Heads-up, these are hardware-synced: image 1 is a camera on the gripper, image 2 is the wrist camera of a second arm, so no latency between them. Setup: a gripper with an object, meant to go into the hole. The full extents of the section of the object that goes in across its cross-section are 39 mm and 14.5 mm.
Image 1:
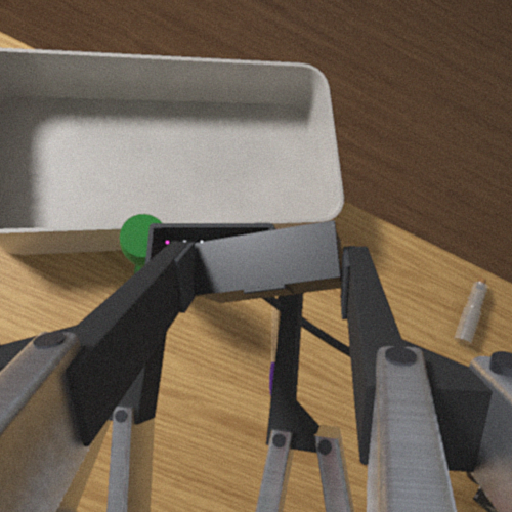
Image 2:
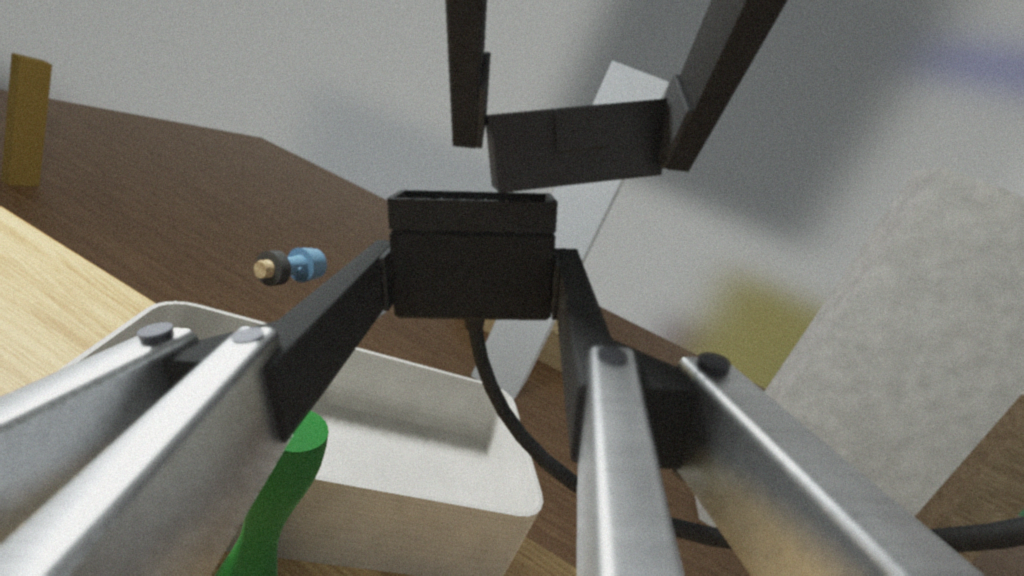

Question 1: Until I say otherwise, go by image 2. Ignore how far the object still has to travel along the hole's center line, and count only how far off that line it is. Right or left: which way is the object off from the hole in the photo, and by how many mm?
Right, 25.1 mm

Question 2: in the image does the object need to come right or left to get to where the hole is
left

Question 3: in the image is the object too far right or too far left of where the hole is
too far right

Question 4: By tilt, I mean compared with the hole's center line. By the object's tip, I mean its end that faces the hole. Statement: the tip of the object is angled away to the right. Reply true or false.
true

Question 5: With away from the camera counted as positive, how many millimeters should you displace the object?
6.9 mm

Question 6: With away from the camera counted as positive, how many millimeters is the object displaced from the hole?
-6.9 mm

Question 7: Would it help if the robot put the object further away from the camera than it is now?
Yes
